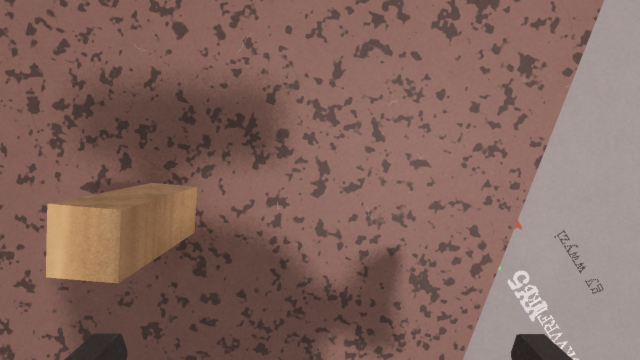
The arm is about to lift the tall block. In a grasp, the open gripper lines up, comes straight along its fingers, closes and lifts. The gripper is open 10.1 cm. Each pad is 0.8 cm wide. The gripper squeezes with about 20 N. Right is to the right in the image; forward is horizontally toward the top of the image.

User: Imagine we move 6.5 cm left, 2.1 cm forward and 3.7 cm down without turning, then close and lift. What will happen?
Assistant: It's held firmly, and lifts cleanly.
